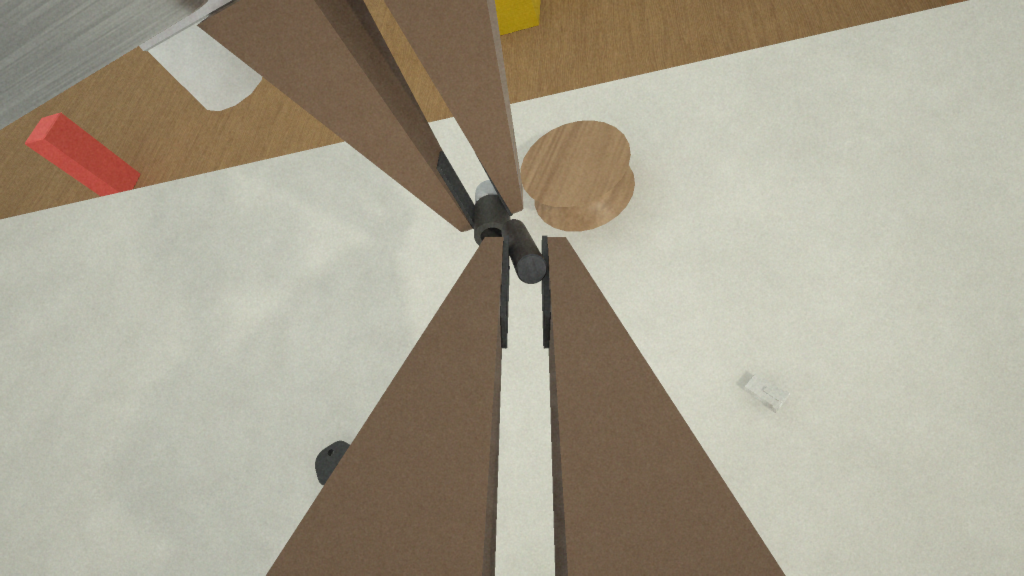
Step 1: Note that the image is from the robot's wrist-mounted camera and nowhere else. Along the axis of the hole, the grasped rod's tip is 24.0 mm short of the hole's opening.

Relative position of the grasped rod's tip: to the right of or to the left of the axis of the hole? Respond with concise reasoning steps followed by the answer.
Tip at (513,231), hole at (492,236)
Gap along the axis ≈ 24.0 mm
Pushed straight in, it lands at (511,181)
Its miss has a component of 20.1 px to the right
Scale that way ≈ 2.97 px/mm
Offset = 20.1 / 2.97 = 6.8 mm
Answer: Right
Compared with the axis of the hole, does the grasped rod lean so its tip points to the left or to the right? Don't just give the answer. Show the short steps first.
Tip at (513,231)
30 mm back along its center line: (527,260)
If it were straight, that would be at (517,309)
The difference has a component of 10.7 px to the right
At about 4.01 px/mm, that's 10.7 / 4.01 = 2.7 mm
Its rear end leans asin(2.7 / 30) = 5° that way, so its tip points to the left
Answer: Left
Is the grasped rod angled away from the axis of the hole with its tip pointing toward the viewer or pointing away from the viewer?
Away
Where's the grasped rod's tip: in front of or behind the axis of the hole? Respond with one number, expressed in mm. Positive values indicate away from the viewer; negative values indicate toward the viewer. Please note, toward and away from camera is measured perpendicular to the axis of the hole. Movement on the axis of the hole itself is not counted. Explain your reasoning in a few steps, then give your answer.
Tip at (513,231), hole at (492,236)
Gap along the axis ≈ 24.0 mm
Pushed straight in, it lands at (511,181)
Its miss has a component of 54.8 px toward the viewer
Scale that way ≈ 2.31 px/mm
Offset = 54.8 / 2.31 = 23.7 mm
Answer: -23.7
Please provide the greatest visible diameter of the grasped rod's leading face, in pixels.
25 px
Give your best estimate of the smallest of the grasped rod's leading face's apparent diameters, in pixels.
24 px
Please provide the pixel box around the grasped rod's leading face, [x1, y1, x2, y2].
[501, 218, 525, 243]
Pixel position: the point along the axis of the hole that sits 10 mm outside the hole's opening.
(492,256)
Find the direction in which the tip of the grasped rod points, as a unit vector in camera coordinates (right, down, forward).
[-0.11, -0.33, 0.94]
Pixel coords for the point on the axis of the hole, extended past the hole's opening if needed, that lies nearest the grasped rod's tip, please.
(492,286)
